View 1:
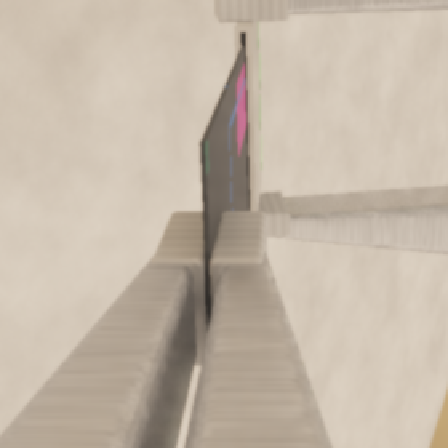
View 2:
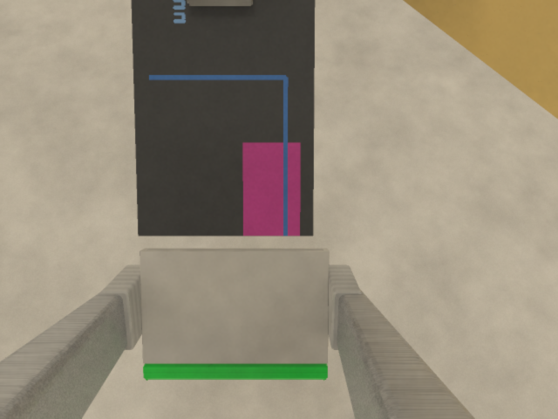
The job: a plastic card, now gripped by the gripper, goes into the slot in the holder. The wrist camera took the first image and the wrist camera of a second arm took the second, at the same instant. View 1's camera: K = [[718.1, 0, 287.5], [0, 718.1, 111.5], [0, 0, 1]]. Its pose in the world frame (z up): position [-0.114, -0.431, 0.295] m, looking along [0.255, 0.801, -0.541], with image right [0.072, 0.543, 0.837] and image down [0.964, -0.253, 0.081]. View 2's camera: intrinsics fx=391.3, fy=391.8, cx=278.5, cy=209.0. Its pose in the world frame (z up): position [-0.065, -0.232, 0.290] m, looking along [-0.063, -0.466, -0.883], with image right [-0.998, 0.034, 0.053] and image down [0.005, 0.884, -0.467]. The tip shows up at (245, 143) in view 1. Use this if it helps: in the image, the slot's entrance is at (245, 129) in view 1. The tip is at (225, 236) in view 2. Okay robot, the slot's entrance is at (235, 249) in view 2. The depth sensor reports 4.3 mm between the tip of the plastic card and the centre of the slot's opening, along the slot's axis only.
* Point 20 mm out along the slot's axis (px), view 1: (240, 151)
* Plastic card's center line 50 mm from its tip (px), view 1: (229, 216)
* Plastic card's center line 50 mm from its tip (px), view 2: (224, 70)
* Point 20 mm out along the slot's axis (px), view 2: (234, 185)
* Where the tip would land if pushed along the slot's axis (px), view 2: (226, 249)
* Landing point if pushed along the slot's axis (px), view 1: (246, 139)

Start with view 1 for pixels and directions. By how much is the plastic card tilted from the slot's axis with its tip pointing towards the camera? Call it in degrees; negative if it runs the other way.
0.0

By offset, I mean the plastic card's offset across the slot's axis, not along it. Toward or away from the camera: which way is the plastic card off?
Away from the camera
